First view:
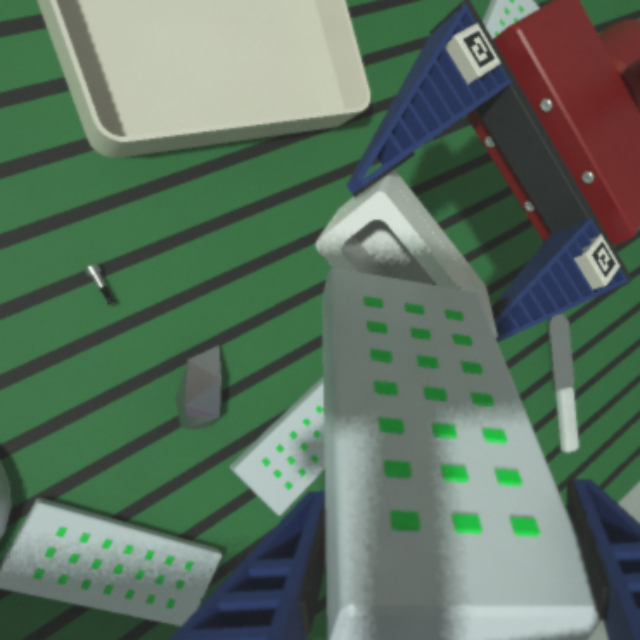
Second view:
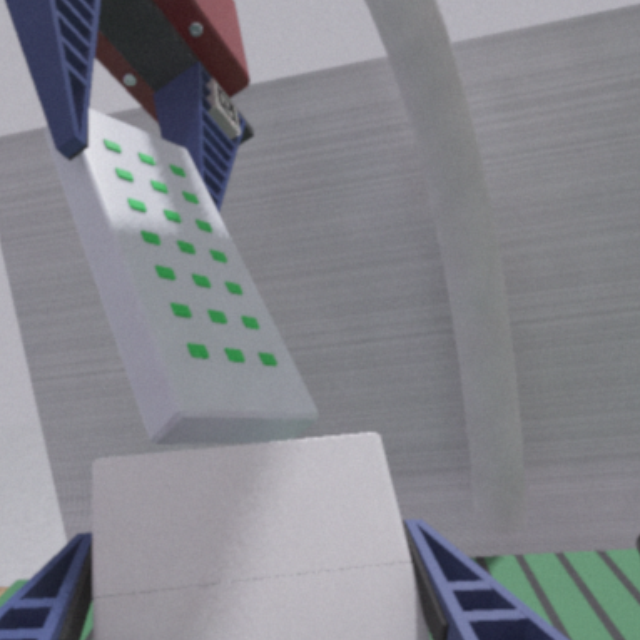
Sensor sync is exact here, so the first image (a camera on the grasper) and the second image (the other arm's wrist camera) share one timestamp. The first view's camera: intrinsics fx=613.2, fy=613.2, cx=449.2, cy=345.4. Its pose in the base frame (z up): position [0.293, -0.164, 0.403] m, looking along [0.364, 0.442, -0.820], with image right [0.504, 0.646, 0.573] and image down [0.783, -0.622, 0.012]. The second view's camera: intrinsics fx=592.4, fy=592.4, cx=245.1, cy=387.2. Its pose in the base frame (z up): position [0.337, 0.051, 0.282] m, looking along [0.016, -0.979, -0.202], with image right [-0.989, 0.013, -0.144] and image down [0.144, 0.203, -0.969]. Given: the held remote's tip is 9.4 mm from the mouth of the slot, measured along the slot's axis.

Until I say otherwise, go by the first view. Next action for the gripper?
Swing the held remote's back end 10 degrees to the left and 10 degrees toward the viewer, pivoting on its tip. Turn it 37 degrees clockwise, as seen from its back end. Move the held remote 2.2 mm to the right and 1.3 mm away from the viewer. Then slide it straight in.
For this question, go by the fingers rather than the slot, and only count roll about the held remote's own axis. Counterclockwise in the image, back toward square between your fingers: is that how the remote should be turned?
Yes
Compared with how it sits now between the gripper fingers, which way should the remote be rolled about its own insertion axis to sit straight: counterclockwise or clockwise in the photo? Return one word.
counterclockwise
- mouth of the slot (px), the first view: (409, 292)
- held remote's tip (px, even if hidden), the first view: (401, 297)
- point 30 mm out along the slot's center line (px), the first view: (405, 329)
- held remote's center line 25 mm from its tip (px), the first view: (411, 346)
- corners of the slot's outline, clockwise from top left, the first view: (336, 248), (378, 214), (477, 334), (436, 362)
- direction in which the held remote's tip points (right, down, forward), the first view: [-0.17, -0.58, 0.80]
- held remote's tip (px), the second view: (243, 430)
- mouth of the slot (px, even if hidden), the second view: (237, 468)
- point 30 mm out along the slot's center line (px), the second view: (224, 355)
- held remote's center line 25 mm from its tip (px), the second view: (207, 346)
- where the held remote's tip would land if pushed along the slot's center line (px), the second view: (248, 468)
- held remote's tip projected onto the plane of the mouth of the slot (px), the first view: (402, 287)
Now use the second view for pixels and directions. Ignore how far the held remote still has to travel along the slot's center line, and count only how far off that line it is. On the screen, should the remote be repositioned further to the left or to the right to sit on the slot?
It should be repositioned further to the left.
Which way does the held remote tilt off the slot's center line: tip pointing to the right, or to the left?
right
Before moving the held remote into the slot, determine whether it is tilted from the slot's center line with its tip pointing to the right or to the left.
right
